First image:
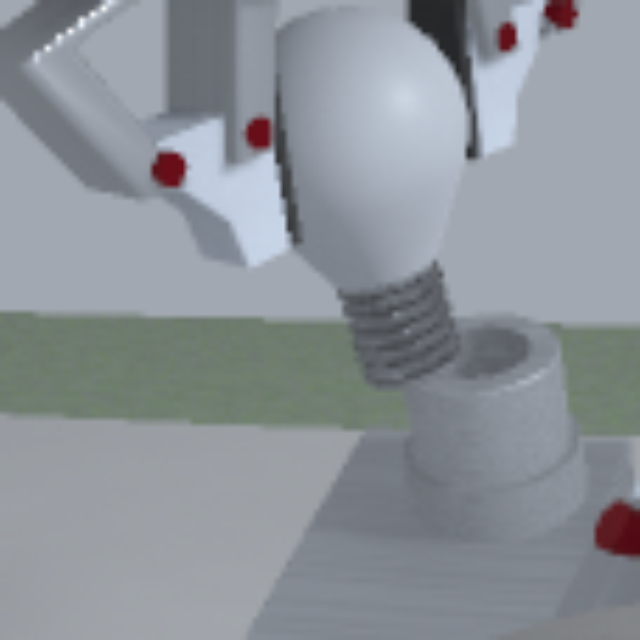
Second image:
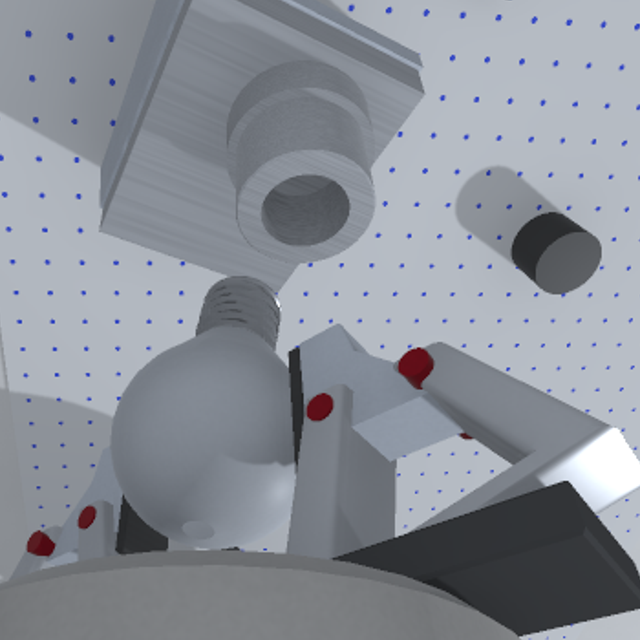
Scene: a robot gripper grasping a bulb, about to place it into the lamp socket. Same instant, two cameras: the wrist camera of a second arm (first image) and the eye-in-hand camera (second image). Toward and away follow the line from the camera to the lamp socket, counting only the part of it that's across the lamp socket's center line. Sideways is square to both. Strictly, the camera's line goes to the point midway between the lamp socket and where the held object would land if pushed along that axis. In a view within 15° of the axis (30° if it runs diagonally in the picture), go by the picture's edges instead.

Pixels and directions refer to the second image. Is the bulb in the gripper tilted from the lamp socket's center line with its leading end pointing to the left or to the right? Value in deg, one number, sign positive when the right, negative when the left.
7
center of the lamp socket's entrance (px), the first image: [479, 351]
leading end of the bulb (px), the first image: [415, 367]
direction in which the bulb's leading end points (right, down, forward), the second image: [0.15, -0.72, 0.68]
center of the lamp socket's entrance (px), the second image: [305, 212]
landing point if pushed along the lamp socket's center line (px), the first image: [423, 416]
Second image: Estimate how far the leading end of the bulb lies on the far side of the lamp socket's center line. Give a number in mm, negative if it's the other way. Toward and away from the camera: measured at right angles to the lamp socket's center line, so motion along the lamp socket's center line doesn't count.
17
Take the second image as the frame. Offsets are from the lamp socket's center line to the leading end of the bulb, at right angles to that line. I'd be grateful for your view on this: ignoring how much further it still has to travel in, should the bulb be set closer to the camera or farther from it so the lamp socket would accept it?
closer
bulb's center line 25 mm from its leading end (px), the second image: [226, 388]
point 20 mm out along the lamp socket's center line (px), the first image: [465, 243]
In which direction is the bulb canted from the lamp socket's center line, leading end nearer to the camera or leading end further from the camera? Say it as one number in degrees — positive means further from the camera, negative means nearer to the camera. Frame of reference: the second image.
8
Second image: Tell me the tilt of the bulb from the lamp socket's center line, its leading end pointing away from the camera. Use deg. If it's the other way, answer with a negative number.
8
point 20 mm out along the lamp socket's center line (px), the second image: [311, 282]
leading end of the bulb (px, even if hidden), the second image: [242, 305]
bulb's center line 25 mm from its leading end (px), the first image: [370, 217]
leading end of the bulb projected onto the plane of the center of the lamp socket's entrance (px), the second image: [242, 277]
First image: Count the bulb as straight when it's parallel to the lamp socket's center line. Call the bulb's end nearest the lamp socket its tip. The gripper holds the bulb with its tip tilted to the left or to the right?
The tip is tilted to the right.
